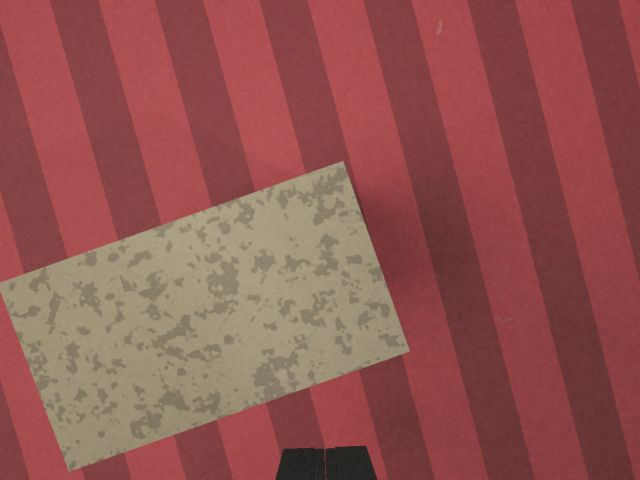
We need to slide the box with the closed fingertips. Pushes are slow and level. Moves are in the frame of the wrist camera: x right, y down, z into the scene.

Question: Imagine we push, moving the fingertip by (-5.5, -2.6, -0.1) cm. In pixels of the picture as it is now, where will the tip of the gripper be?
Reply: (82, 357)

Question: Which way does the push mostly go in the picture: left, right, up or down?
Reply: left

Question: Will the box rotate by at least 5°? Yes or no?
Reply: Yes
